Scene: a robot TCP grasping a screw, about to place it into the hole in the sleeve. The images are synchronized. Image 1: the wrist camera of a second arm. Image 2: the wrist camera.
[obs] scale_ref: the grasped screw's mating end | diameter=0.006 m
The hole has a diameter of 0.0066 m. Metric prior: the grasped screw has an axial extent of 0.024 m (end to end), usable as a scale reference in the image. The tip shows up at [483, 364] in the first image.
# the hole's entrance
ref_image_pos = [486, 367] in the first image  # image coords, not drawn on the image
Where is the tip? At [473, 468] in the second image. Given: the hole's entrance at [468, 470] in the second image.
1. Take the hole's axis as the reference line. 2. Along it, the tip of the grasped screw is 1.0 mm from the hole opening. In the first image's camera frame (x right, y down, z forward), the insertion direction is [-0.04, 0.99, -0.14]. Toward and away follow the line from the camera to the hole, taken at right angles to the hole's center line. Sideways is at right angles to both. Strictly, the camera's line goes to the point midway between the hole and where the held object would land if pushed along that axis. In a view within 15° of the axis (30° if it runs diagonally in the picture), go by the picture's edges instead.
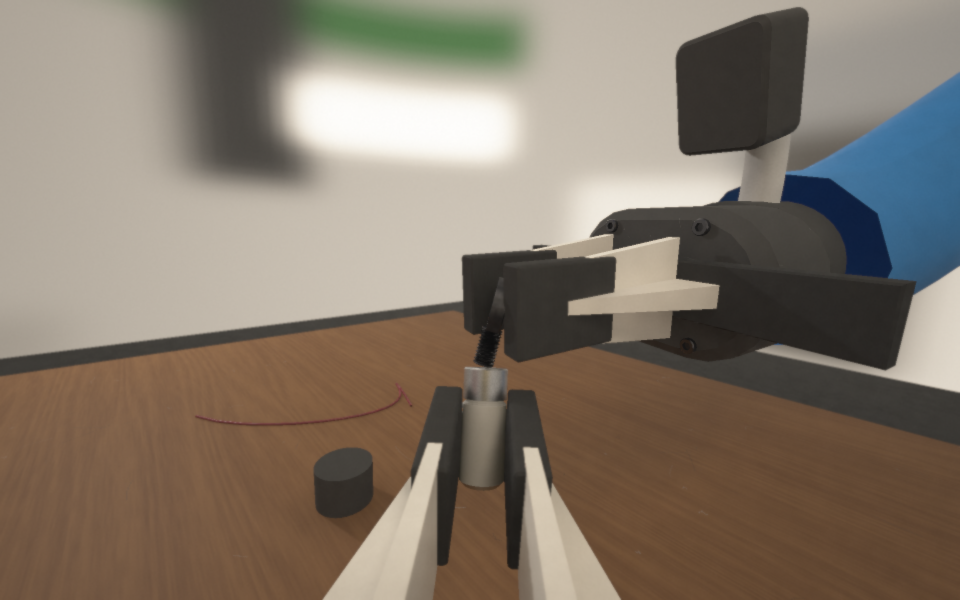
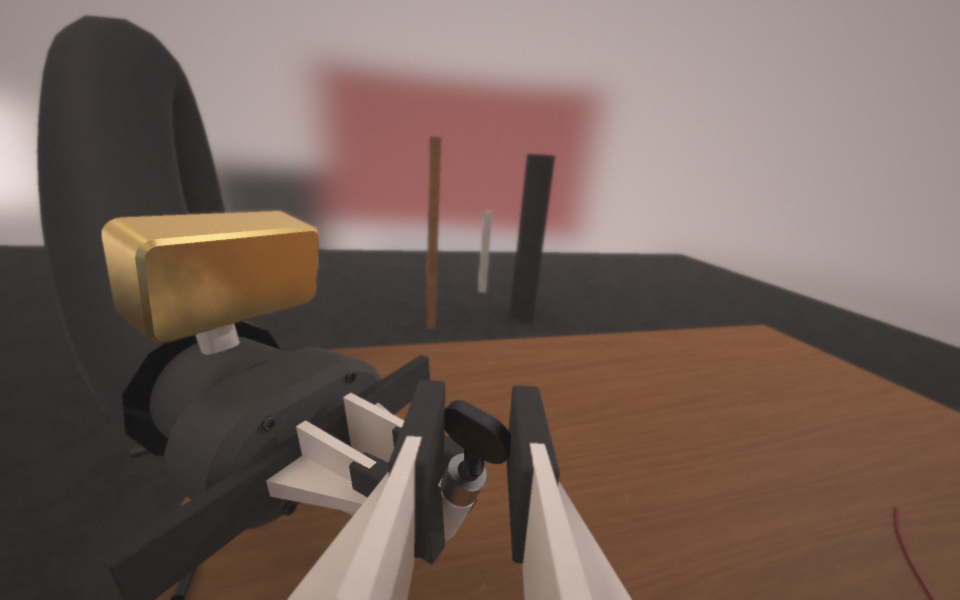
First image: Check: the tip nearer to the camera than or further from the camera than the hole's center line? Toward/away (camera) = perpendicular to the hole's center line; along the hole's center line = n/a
further
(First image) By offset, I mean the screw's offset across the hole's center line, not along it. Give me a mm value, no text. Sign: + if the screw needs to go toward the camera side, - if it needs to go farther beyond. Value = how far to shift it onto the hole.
0.9
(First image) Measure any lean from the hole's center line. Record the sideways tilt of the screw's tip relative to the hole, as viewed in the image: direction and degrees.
Left, 12°
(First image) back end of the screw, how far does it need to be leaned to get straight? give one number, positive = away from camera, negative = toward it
+13°
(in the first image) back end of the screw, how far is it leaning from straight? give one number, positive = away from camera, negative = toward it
-13°
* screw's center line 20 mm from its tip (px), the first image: [501, 293]
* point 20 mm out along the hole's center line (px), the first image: [489, 295]
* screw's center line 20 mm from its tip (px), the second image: [476, 424]
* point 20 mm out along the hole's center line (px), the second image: [493, 425]
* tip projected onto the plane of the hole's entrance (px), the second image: [472, 470]
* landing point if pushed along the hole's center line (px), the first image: [483, 367]
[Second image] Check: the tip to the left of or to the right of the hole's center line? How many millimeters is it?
right, 1.0 mm
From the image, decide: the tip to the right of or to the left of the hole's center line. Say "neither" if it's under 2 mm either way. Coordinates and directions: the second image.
neither
